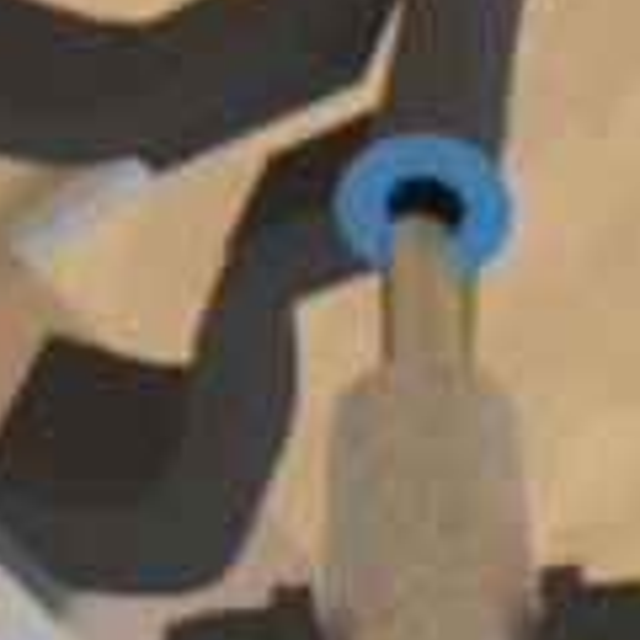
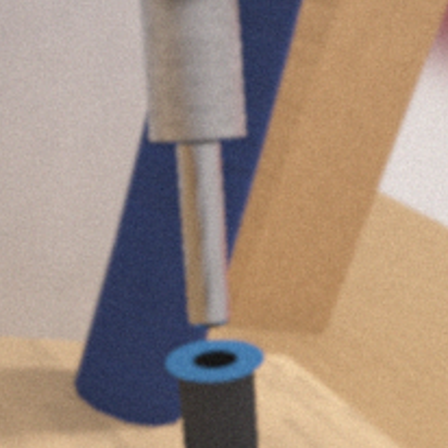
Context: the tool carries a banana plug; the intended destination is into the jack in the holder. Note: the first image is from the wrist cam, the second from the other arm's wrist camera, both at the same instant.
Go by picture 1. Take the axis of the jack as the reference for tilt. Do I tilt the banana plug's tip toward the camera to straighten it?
Yes.
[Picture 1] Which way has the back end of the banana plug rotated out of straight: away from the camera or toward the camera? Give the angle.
Toward the camera, 7°
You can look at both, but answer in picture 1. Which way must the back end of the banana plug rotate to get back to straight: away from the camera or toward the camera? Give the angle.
Away from the camera, 7°
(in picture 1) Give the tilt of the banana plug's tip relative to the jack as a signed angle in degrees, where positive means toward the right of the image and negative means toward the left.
-6°
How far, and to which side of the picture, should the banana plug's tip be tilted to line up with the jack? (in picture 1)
6° to the right
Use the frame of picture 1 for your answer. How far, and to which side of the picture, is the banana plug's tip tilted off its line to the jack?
6° to the left
